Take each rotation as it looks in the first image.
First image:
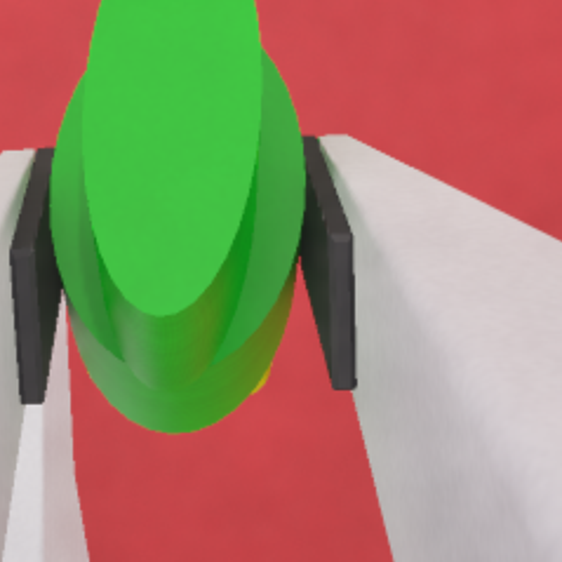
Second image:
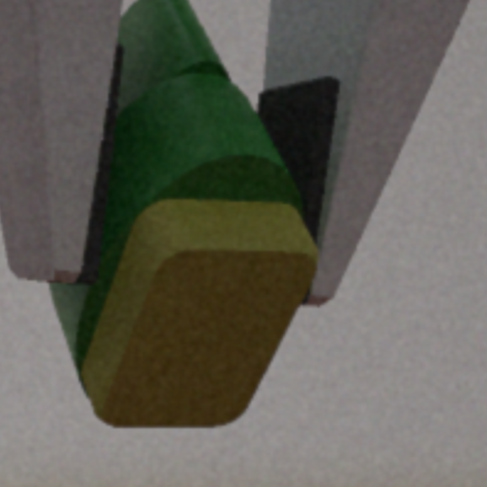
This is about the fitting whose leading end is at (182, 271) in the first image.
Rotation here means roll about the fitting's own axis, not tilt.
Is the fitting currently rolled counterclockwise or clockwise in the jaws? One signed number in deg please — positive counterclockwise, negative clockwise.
-5
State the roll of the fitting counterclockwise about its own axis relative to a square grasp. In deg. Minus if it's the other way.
-5
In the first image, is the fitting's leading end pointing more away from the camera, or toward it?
away
